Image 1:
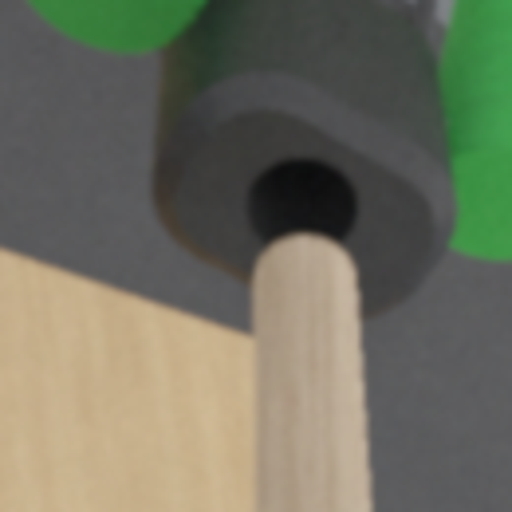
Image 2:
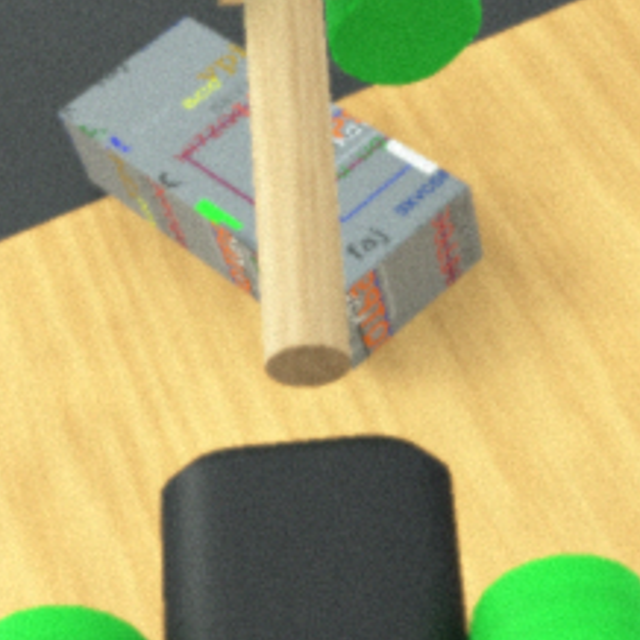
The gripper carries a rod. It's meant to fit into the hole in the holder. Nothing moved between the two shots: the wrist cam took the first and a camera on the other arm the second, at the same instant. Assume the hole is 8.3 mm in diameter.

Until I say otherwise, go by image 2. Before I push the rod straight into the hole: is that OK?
Yes. It's lined up and straight, so guide it straight in.
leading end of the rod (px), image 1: (304, 280)
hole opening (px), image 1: (302, 207)
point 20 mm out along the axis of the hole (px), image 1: (307, 367)
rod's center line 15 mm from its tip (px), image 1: (309, 409)
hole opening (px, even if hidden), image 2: (315, 473)
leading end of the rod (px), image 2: (308, 366)
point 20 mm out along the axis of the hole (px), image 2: (300, 257)
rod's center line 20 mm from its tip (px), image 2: (294, 162)
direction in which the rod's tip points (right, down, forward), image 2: [0.09, 0.93, -0.35]
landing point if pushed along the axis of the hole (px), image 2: (315, 473)
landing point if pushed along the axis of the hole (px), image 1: (302, 207)

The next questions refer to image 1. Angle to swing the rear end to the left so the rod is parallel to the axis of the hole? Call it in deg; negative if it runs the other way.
0

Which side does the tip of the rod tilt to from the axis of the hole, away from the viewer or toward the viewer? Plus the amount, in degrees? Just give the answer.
0 degrees
